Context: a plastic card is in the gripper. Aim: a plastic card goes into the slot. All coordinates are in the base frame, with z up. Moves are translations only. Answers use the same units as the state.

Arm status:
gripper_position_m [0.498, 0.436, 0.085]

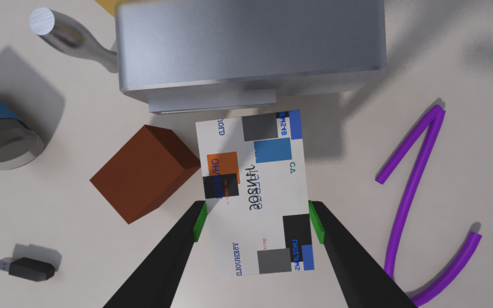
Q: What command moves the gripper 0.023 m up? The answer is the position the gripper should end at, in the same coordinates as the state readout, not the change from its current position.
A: [0.498, 0.436, 0.108]
